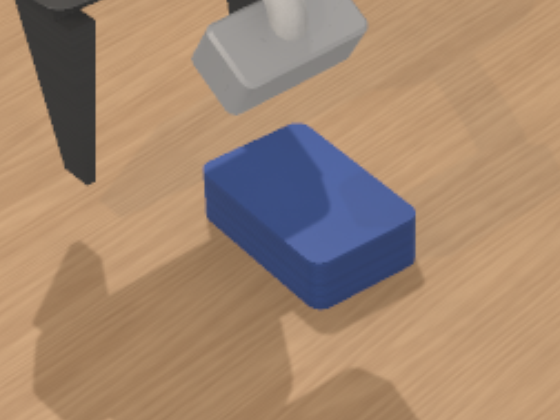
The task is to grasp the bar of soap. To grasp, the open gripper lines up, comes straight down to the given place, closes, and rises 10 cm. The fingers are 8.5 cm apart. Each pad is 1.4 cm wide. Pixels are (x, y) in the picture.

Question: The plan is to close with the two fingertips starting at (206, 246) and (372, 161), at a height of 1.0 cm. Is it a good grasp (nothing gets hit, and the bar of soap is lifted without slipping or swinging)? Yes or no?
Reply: Yes
